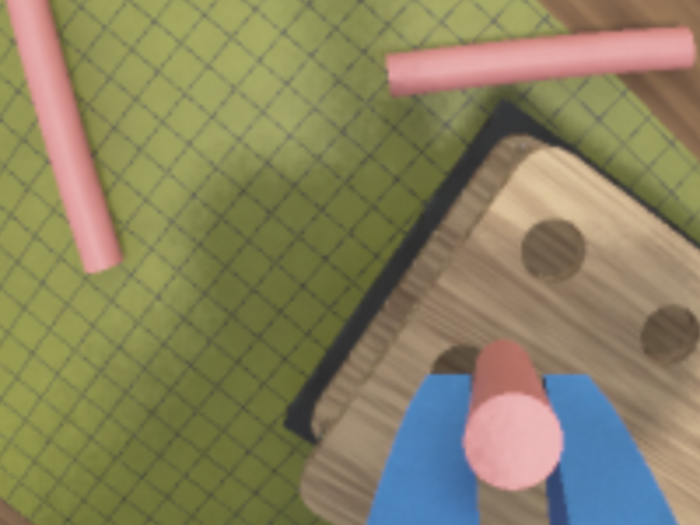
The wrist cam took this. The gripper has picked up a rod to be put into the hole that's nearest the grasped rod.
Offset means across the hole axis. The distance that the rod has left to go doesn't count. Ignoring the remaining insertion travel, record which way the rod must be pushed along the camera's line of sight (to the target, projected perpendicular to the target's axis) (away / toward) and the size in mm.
Away, 1.8 mm
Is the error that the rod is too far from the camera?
No
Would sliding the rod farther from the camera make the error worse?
No
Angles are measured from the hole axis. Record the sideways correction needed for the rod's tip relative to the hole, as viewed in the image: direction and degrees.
Left, 3°
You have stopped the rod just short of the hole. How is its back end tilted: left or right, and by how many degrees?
Left, 3°
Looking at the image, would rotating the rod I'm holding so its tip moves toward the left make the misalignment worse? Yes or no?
No
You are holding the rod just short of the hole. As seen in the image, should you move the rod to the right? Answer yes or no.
No
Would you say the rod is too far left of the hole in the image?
No
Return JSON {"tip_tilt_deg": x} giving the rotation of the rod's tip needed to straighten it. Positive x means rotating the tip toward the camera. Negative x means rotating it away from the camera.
{"tip_tilt_deg": 14}
